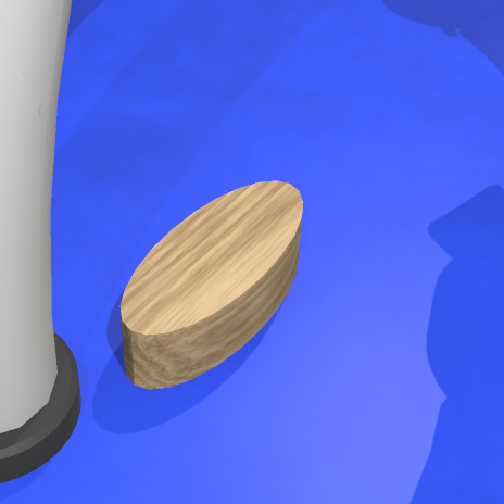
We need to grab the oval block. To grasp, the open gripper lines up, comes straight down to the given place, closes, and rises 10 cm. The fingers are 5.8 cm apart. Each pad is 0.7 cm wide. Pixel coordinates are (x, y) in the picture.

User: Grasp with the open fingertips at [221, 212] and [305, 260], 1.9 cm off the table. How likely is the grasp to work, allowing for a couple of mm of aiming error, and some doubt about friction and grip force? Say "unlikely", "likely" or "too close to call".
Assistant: likely
